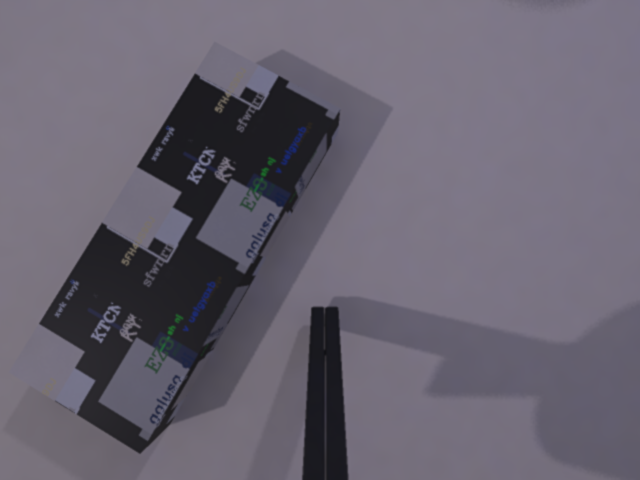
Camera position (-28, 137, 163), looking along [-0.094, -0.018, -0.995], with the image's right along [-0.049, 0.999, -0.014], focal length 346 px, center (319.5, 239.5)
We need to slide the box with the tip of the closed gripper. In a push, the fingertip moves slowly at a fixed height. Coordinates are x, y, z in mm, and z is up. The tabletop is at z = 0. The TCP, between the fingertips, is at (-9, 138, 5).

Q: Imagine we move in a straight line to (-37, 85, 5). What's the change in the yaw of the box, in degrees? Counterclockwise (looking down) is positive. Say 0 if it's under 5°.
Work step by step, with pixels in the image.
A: The push goes from (324, 315) to (213, 246).
In the image, it goes mostly left.
The center of mass is at (191, 239). Projected to the push's height, it's at (197, 241).
The push's line passes through the center of mass.
Pushing left, through the center of mass, slides it with almost no turn.
Answer: 0
